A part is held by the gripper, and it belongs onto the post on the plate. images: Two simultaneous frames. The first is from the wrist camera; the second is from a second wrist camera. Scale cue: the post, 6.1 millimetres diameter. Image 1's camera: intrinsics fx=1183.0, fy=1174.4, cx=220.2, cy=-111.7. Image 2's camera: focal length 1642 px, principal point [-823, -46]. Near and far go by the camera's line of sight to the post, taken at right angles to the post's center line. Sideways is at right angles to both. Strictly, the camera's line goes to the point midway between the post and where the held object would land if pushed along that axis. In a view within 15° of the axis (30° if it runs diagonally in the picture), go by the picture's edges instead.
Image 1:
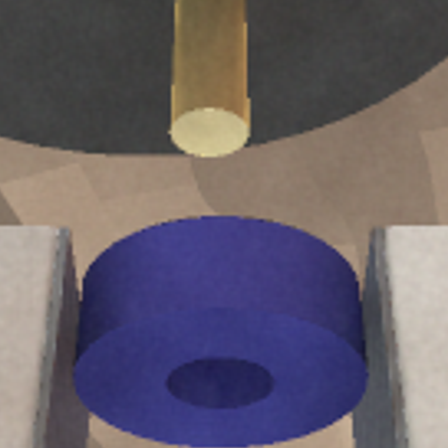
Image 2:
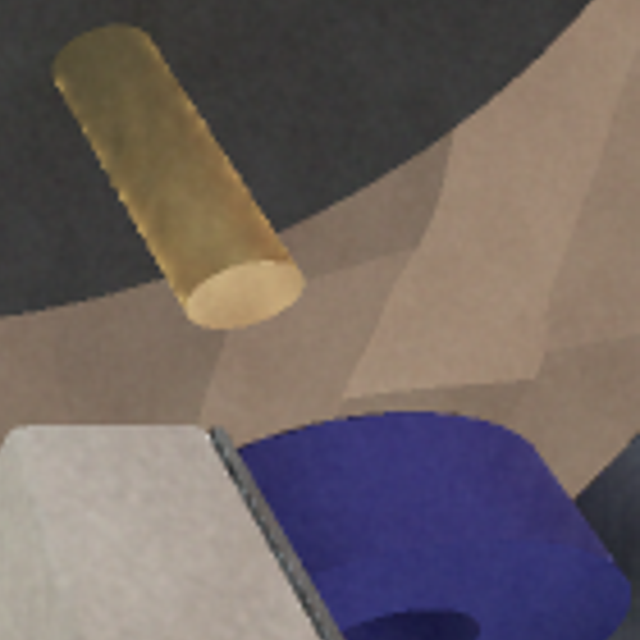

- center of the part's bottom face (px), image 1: [220, 292]
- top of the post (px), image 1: [209, 133]
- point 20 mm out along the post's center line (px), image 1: [207, 382]
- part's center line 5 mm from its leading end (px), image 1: [220, 356]
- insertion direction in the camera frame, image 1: [0.00, -0.66, 0.76]
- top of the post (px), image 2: [244, 295]
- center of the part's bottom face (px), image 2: [321, 518]
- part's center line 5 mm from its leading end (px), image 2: [373, 608]
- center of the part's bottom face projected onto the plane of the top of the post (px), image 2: [223, 347]
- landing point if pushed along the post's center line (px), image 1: [220, 170]
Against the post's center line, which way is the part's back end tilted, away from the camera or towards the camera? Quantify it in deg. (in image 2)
0°
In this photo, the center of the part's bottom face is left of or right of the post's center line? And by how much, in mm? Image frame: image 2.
left, 2.3 mm
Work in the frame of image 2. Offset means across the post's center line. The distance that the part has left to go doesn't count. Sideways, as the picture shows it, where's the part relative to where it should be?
Too far left
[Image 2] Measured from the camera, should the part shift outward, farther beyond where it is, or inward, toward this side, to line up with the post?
Inward
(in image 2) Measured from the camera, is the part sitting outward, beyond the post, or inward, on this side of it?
Outward
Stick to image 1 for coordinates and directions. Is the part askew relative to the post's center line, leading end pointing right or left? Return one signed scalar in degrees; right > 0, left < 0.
0
